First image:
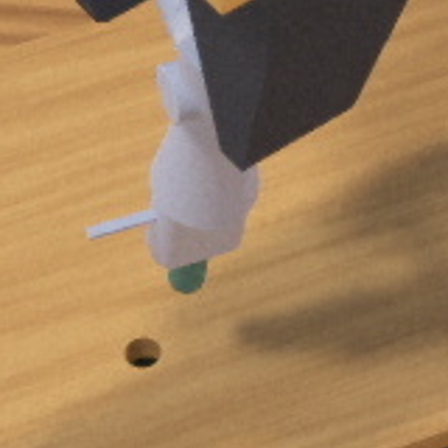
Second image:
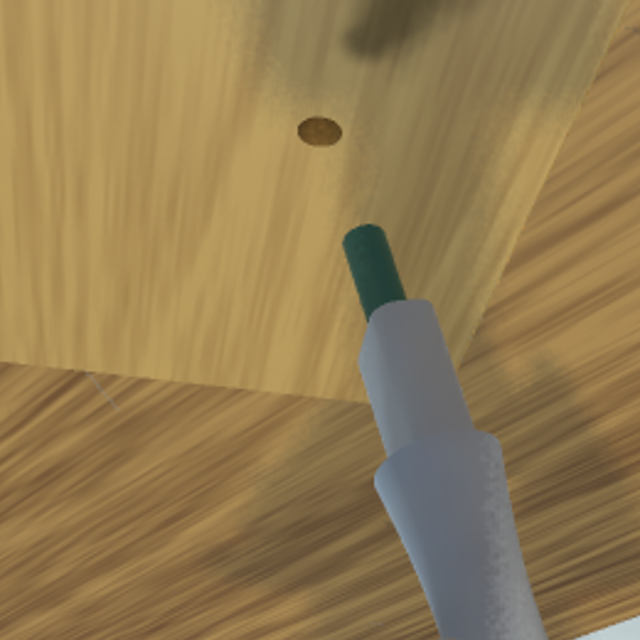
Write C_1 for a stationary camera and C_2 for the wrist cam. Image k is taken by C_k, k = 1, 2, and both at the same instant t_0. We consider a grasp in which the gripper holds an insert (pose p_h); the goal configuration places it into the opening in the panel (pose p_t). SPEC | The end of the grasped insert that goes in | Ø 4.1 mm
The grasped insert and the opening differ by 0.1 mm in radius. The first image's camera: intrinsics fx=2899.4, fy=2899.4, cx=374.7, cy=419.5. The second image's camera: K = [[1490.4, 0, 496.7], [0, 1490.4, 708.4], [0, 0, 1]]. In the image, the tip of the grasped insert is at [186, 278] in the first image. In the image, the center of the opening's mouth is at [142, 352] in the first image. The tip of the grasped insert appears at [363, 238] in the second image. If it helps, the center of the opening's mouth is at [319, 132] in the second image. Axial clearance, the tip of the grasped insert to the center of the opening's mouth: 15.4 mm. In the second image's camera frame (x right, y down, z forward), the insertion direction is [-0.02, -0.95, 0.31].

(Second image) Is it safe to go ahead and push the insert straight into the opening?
Not yet. Swing the insert's rear end 16° left, pivoting on its tip. Move the insert 4.2 mm left and 4.9 mm away from the camera. Then slide it straight in.
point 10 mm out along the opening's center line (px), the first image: [134, 301]
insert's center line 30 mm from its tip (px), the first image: [209, 154]
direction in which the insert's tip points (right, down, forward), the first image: [-0.14, 0.38, 0.92]
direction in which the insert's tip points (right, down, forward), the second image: [-0.29, -0.91, 0.30]
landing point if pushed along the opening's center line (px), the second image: [363, 99]
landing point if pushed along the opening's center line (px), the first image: [196, 358]
